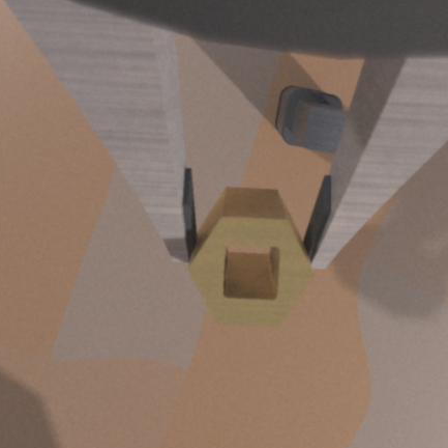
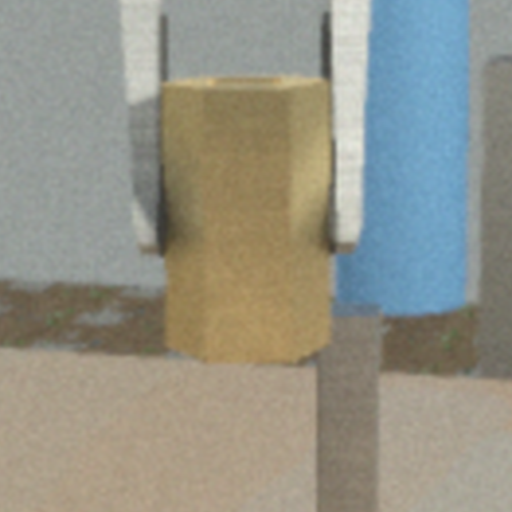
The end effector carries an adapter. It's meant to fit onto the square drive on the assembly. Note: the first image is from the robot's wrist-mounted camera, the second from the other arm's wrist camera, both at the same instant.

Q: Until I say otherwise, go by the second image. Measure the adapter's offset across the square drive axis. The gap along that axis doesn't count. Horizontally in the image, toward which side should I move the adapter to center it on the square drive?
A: The right.

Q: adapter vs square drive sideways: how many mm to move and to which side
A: 15 mm, right

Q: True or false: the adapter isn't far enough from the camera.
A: True
